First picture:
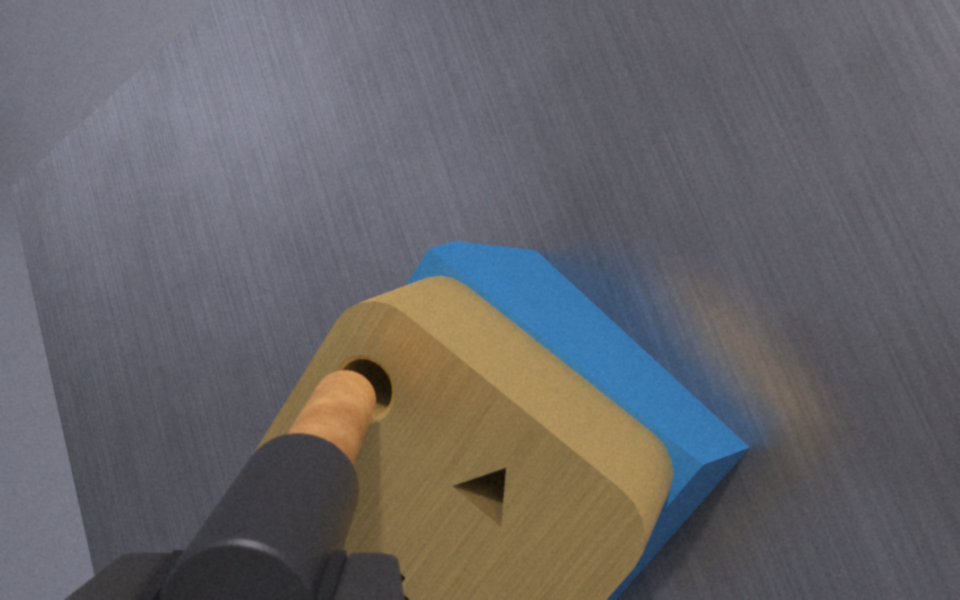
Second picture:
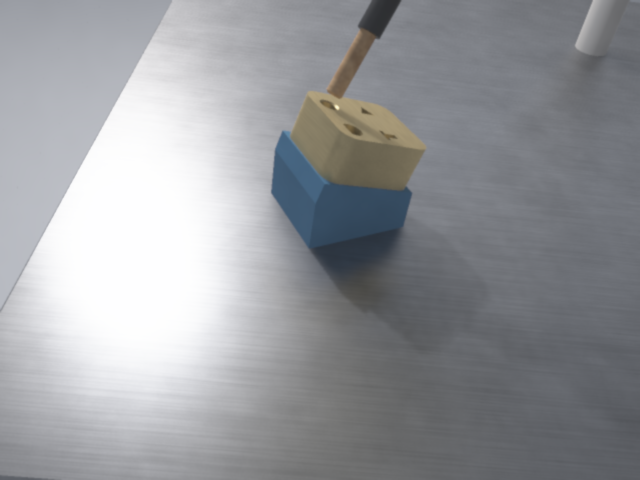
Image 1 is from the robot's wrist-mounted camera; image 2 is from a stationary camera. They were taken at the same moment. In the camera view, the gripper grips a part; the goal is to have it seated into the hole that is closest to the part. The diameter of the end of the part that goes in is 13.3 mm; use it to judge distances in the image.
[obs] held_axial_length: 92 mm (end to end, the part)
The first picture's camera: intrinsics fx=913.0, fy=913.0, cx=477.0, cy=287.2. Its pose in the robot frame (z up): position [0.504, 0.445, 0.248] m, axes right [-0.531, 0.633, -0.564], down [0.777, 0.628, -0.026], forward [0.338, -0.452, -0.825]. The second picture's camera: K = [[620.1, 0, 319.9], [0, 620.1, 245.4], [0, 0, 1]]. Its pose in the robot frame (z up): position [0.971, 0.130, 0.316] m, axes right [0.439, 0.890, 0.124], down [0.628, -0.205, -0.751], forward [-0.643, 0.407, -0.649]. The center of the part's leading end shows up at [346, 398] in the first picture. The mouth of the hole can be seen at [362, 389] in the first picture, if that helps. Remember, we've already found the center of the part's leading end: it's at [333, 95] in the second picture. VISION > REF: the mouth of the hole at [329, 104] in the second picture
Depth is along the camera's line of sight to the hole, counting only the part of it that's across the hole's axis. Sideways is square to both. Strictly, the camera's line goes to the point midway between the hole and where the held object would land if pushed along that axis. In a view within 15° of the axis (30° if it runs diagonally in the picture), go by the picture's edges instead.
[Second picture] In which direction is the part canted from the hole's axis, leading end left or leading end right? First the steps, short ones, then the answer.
Leading end at [333, 95]
50 mm back along its center line: [367, 35]
If it were straight, that would be at [360, 32]
The difference has a component of 7.2 px right
At about 1.39 px/mm, that's 7.2 / 1.39 = 5.2 mm
Its back end leans asin(5.2 / 50) = 6° that way, so its leading end points left
Answer: left
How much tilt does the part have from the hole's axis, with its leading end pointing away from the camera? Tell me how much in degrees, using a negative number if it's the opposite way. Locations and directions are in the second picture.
-20
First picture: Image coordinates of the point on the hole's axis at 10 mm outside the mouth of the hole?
[341, 401]
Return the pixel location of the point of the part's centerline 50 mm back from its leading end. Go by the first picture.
[302, 484]
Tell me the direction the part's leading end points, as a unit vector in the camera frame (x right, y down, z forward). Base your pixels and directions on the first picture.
[0.00, -0.16, 0.99]
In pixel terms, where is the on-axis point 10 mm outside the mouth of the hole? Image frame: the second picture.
[334, 92]
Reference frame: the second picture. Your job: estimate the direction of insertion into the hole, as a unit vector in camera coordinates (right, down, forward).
[-0.38, 0.78, 0.50]
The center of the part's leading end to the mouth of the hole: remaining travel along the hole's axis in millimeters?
7.8 mm
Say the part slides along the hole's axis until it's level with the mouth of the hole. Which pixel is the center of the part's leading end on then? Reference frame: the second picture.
[329, 104]
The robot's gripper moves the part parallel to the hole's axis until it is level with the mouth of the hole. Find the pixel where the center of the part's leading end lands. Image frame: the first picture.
[362, 388]
